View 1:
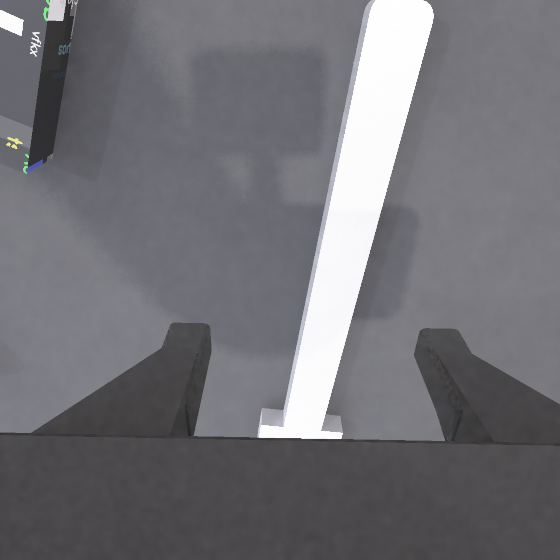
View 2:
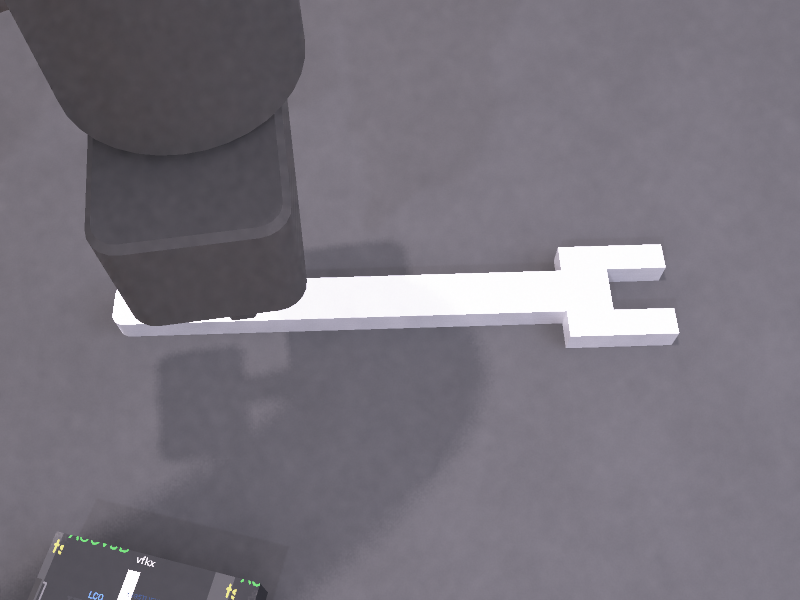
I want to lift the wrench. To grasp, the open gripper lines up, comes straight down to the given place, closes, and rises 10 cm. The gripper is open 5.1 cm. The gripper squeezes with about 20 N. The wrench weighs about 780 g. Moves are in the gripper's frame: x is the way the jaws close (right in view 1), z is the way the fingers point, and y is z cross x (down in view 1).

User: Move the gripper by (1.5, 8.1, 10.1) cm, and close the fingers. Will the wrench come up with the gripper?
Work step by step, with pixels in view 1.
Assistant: Open fingertips: (273, 339) and (366, 341)
Their height above the table: 1.0 cm
Way in: clear.
The fingers overlap it by 0.4 cm from their tips.
Width at the pads: 2.3 cm
Once gripped, the pads press on it about 5° from head-on.
Weight: about 780 g
Center of mass: (323, 328), 0.6 cm horizontally from the middle of where it's gripped
The pads can hold that.
Answer: Yes
